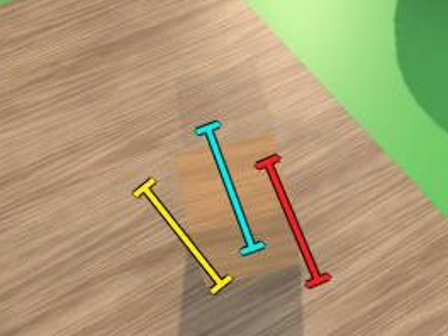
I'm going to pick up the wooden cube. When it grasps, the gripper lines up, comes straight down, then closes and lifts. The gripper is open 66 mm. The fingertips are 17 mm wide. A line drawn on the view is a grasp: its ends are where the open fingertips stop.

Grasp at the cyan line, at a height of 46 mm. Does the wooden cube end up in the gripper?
No.
